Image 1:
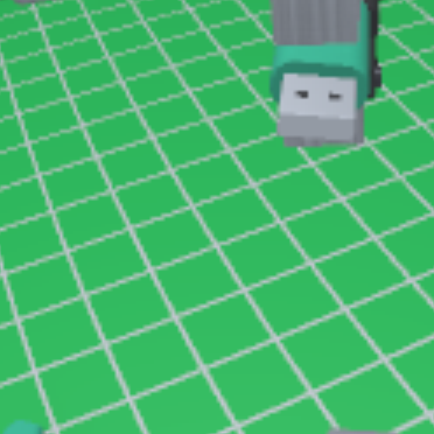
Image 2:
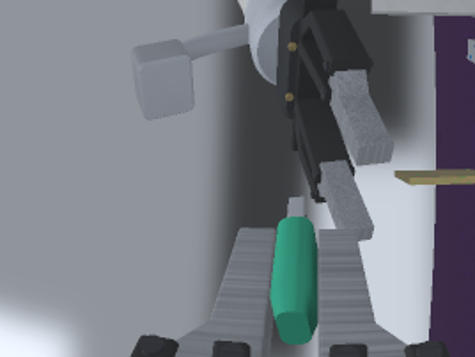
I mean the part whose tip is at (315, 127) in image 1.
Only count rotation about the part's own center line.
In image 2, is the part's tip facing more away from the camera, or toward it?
Away

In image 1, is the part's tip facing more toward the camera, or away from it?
Toward
